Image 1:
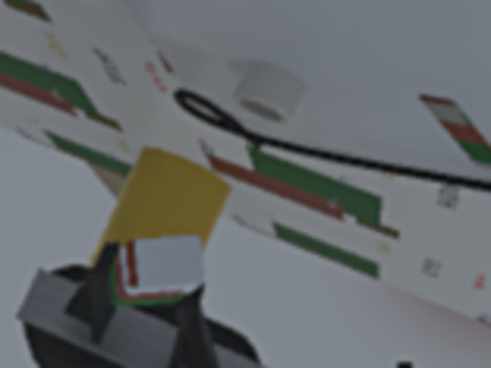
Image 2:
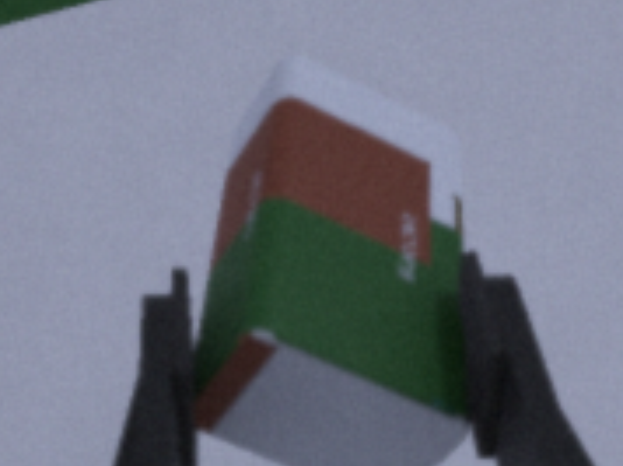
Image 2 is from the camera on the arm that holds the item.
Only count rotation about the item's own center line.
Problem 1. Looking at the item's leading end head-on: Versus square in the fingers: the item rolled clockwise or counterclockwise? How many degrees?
29.5° counterclockwise
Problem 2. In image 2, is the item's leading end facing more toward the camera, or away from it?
away
